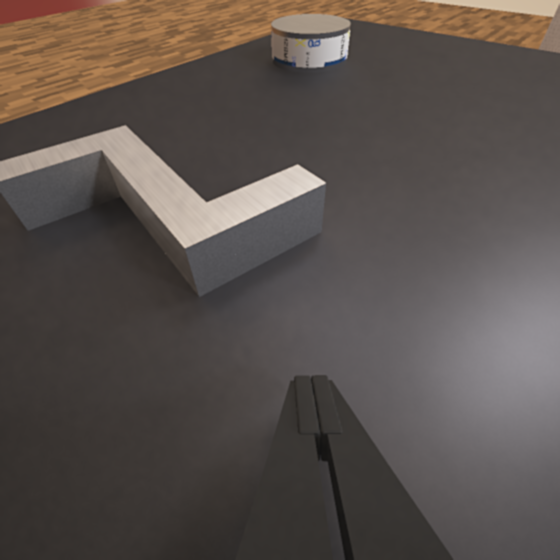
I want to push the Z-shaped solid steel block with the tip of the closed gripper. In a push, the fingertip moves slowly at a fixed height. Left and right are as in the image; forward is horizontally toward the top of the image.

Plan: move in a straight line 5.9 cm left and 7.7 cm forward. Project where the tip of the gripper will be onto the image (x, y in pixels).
(183, 240)

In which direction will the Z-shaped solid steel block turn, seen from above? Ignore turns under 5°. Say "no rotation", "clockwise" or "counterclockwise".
no rotation
